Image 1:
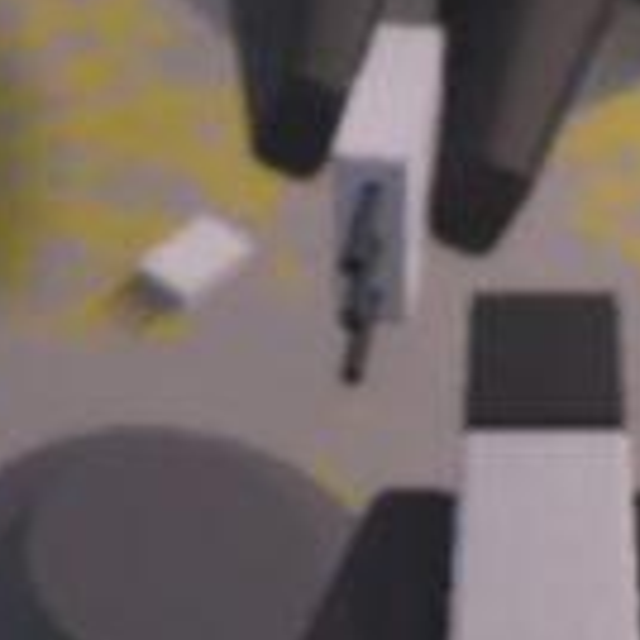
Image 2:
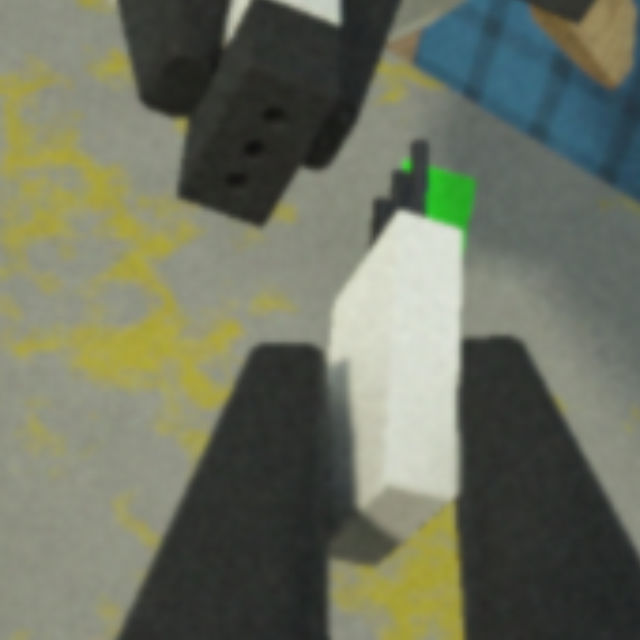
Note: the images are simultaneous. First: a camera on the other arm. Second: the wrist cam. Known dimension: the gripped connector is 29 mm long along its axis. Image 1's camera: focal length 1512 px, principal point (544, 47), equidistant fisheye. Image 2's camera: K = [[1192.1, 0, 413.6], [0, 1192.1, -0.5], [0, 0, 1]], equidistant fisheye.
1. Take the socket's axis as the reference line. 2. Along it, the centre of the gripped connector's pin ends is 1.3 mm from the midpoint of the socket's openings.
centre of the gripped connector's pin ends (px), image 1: (351, 322)
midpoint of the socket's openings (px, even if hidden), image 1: (544, 389)
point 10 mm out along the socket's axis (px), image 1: (544, 273)
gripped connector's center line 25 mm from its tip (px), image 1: (400, 126)
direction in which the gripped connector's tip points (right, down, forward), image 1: [-0.02, 0.37, -0.93]
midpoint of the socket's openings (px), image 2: (255, 151)
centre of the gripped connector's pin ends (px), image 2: (400, 174)
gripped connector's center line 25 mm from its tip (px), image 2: (383, 471)
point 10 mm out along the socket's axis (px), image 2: (248, 242)
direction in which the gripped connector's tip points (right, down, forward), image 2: [0.03, -0.62, 0.78]
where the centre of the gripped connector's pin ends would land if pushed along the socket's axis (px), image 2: (399, 164)
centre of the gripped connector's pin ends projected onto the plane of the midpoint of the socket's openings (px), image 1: (348, 338)
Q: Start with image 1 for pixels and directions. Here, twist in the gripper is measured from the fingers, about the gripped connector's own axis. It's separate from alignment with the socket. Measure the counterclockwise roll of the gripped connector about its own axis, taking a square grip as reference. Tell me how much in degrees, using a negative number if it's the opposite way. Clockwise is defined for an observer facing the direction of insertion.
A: -24.5
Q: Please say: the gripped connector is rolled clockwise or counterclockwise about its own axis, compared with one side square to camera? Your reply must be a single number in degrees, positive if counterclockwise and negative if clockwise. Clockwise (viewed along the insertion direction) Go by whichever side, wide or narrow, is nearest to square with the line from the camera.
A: -11.7
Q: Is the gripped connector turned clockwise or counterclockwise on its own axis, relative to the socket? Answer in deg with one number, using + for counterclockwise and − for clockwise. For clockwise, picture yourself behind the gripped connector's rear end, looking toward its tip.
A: 3.5
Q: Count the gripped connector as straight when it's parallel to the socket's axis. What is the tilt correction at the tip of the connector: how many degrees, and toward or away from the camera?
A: 8.6° away from the camera
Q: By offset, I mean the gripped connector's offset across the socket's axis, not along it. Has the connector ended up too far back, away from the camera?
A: No
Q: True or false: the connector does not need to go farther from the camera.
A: False
